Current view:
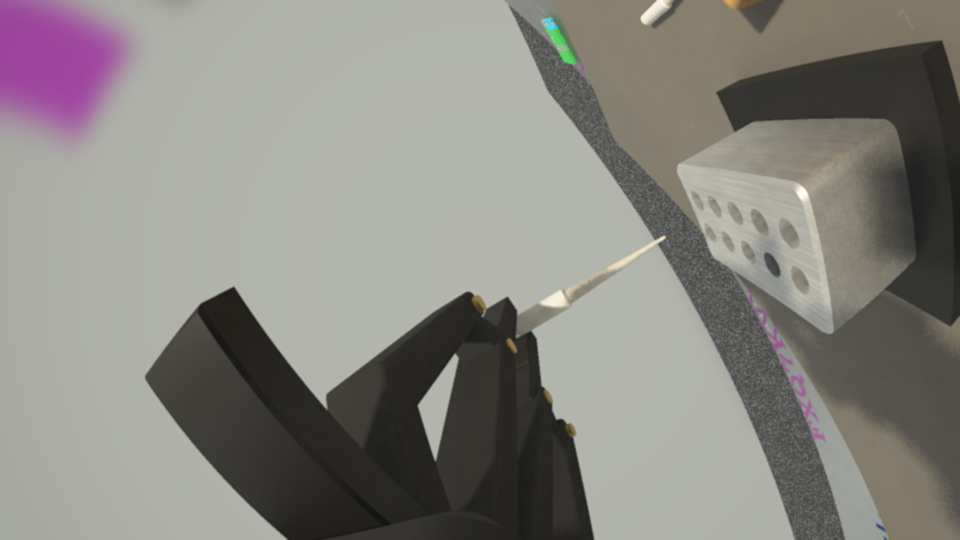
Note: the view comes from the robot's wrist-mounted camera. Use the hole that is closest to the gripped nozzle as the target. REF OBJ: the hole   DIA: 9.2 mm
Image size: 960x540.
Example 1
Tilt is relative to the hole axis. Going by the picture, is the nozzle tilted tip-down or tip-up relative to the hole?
tip-up
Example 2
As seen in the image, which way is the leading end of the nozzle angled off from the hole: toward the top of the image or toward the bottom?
top
